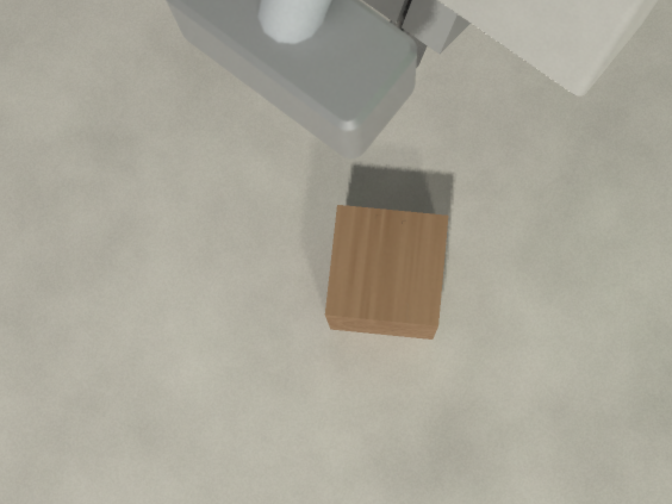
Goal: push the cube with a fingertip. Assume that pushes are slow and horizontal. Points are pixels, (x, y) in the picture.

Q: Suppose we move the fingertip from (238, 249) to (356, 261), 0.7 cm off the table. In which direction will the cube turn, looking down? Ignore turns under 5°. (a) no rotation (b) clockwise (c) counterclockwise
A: b
